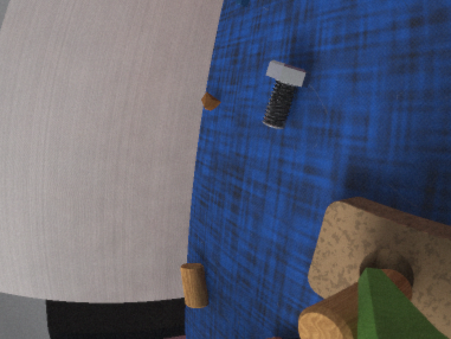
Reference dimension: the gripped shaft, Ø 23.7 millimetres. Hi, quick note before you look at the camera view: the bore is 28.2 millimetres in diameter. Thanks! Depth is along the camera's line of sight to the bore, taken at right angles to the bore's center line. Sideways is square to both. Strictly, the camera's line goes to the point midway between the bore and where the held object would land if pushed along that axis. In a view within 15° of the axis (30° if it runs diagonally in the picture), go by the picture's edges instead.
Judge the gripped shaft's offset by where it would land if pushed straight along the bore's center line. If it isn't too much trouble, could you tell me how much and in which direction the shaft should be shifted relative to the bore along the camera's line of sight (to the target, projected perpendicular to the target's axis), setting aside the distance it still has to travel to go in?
1.2 mm toward the camera

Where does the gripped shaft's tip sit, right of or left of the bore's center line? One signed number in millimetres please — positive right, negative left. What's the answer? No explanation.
6.7

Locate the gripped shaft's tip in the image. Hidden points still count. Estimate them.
(389, 290)

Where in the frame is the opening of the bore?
(385, 276)

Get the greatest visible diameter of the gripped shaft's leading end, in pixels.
41

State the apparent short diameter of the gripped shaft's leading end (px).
35

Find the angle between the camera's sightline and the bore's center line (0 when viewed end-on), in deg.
36

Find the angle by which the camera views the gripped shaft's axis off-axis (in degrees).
37

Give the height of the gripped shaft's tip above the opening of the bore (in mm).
2.4

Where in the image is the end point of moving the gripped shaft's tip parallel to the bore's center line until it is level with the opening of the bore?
(392, 288)
